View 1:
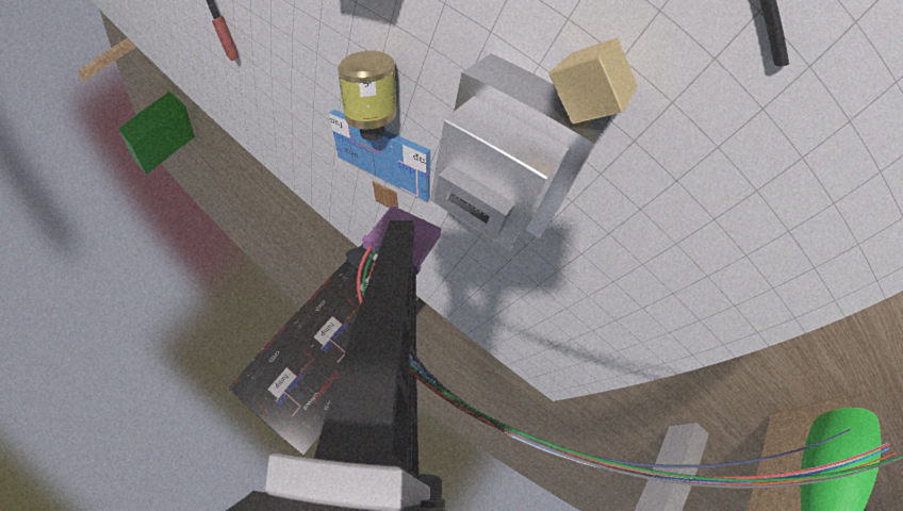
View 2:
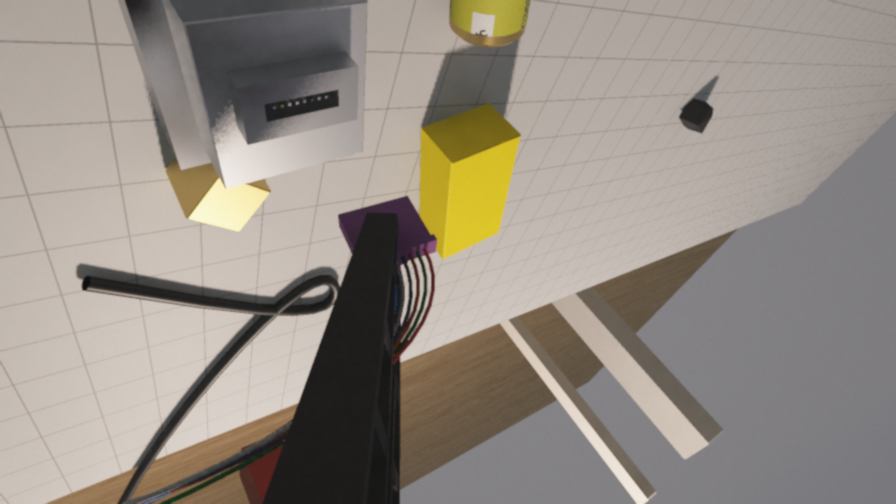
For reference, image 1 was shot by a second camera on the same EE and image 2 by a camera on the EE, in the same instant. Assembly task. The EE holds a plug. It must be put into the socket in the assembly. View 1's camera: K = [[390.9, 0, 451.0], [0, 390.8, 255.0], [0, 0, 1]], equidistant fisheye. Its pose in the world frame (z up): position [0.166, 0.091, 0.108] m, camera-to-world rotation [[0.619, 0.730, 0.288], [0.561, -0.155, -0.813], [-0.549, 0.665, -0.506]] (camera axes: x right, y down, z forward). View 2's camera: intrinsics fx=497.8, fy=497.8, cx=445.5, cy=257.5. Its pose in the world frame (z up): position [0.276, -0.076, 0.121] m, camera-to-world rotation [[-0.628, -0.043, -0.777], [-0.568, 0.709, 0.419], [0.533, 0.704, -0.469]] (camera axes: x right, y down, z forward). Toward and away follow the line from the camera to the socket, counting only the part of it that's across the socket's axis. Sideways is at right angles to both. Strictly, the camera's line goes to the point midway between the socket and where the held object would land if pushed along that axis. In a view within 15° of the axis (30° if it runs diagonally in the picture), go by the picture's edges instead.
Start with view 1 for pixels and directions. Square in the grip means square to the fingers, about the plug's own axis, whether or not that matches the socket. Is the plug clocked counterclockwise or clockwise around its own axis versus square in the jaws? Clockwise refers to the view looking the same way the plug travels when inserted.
Clockwise
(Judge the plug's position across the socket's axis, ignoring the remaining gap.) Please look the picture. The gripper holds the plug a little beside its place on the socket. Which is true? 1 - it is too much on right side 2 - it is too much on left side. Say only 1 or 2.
2
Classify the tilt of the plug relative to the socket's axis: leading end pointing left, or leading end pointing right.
Left
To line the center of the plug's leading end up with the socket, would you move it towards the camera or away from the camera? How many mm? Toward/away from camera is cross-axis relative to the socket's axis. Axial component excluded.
Away, 12.3 mm
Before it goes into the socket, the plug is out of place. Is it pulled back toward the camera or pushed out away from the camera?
Pulled back
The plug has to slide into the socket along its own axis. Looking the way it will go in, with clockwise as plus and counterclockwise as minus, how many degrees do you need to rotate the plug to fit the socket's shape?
+4°
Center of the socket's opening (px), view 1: [467, 207]
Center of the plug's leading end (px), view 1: [416, 219]
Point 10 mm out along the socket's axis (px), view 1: [454, 223]
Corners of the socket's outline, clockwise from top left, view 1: [448, 191], [489, 216], [486, 224], [446, 199]
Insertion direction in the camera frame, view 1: [0.55, -0.67, 0.51]
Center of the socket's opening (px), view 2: [303, 105]
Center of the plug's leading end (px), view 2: [373, 209]
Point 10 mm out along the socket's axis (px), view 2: [319, 128]
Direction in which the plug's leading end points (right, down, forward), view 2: [-0.43, -0.74, 0.52]
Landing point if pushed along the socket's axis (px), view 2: [328, 146]
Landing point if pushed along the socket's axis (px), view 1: [460, 174]
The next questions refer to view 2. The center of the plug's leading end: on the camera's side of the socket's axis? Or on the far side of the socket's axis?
Far side
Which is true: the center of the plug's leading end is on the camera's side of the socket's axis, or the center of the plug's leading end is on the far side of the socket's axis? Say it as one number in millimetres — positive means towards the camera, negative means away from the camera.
-16.3
